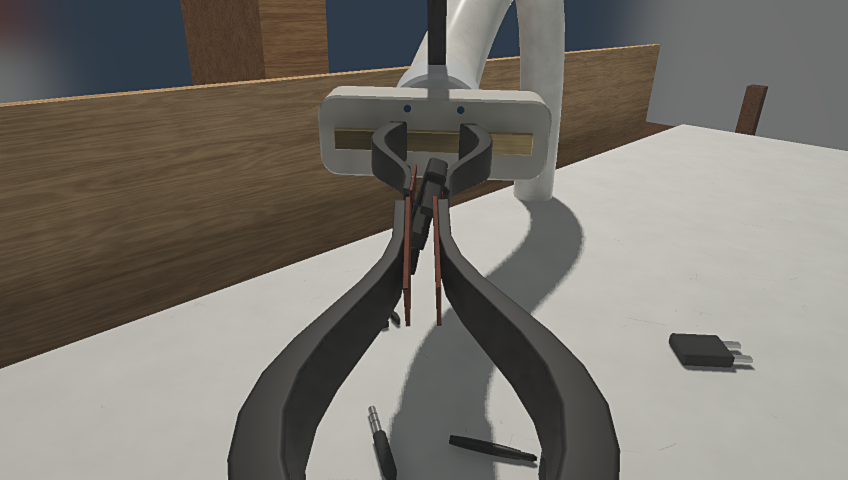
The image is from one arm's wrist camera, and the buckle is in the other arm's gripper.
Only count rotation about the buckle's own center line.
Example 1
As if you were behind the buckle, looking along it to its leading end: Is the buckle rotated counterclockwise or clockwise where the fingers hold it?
Counterclockwise
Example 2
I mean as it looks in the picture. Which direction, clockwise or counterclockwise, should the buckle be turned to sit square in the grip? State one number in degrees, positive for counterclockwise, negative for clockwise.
17
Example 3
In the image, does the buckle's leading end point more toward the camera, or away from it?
Toward
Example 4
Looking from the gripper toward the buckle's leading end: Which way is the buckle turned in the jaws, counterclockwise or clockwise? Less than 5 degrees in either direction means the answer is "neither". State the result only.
Counterclockwise
